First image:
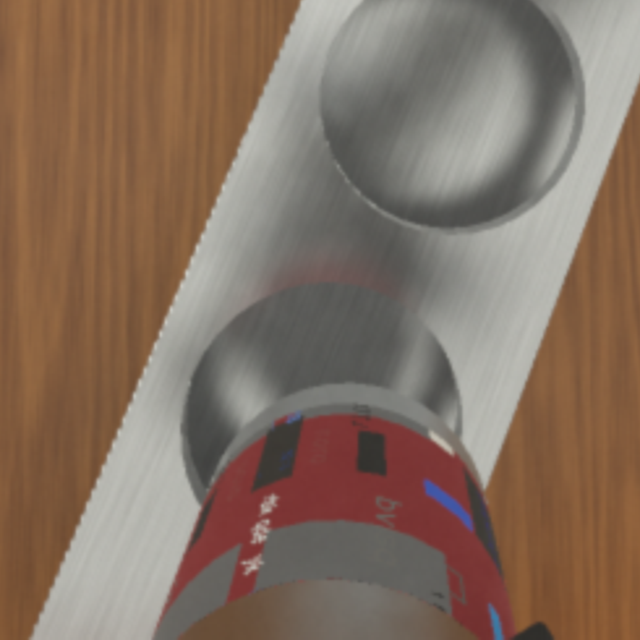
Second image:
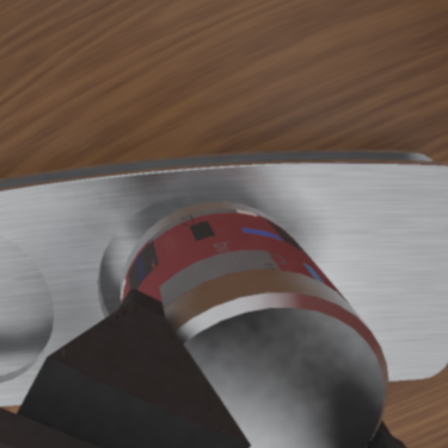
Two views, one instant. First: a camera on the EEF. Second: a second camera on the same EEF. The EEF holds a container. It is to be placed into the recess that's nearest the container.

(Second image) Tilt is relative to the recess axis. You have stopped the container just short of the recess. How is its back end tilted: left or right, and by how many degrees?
Right, 5°
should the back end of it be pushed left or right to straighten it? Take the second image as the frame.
left
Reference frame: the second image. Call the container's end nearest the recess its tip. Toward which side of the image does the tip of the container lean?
Left
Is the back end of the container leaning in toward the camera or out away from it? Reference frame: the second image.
away
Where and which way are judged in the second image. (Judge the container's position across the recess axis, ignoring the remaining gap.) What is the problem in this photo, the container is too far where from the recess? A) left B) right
B
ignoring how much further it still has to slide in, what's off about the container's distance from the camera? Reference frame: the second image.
it's too close
